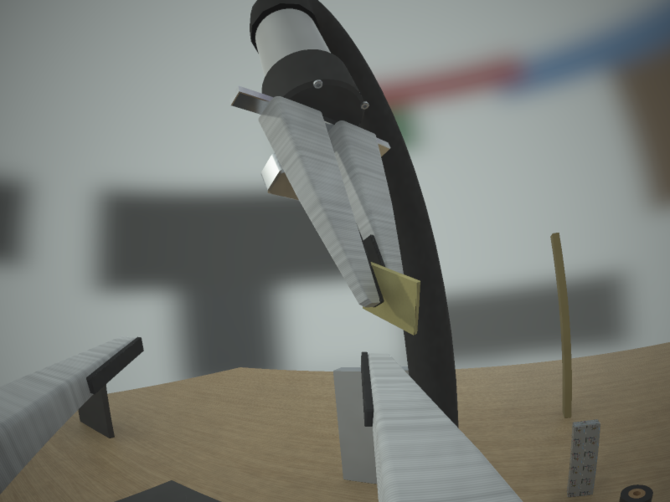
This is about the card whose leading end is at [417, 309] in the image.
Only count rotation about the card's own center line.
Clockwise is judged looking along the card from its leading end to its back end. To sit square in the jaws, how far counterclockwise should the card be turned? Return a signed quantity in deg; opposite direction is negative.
-20
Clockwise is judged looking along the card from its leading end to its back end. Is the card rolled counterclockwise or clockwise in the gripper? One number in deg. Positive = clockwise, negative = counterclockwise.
-20
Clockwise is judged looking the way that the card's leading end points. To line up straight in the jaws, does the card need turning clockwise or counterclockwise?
counterclockwise
